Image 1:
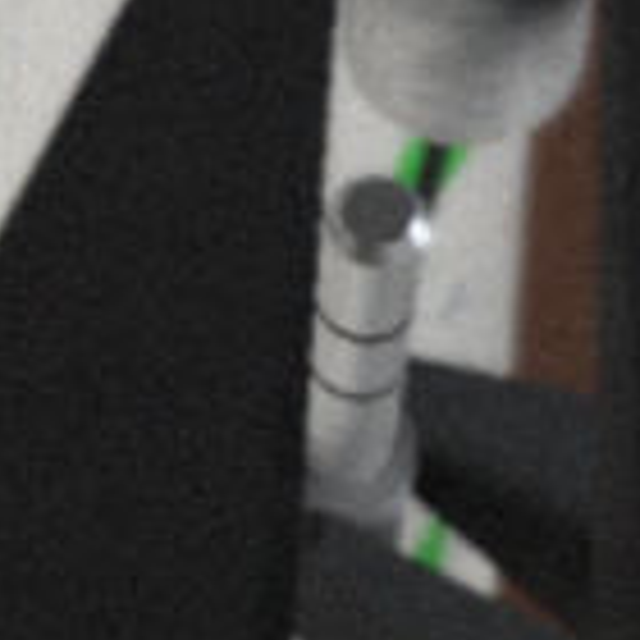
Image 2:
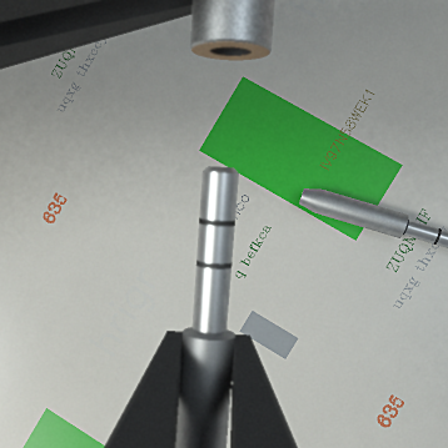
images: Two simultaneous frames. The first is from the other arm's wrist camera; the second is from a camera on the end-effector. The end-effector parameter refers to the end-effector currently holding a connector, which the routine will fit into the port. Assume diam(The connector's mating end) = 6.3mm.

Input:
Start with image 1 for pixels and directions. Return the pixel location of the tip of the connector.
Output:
[378, 211]

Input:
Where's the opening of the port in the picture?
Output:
[462, 42]

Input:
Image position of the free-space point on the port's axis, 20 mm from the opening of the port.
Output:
[448, 236]

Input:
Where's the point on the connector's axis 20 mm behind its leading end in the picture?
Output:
[355, 373]

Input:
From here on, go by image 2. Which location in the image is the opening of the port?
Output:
[230, 51]

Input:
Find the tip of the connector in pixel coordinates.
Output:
[221, 167]

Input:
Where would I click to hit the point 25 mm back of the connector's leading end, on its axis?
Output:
[211, 306]

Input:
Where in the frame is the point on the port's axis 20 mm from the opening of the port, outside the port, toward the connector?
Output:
[223, 176]

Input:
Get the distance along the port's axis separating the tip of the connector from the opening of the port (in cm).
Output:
1.8

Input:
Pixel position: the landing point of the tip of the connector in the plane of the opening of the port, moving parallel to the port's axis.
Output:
[227, 57]

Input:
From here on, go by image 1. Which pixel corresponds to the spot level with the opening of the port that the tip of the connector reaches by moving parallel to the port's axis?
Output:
[384, 31]

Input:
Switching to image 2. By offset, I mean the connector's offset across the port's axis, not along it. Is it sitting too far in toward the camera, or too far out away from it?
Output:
Too far out away from it

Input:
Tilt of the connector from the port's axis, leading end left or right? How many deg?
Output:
1° right

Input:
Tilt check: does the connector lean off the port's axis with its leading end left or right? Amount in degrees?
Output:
1° right

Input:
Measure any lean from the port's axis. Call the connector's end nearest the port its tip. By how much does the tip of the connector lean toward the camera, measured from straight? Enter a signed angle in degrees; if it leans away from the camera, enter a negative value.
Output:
3°
